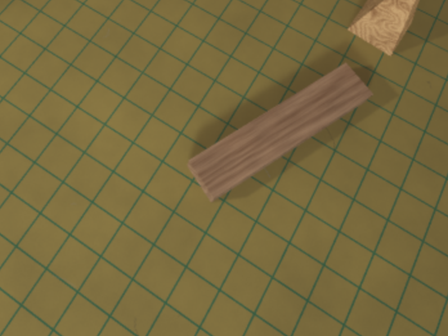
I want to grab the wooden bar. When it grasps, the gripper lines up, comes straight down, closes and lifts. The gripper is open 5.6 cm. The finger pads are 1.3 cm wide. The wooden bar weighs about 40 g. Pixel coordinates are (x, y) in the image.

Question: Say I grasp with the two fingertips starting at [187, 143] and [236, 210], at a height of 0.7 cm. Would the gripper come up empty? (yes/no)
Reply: no
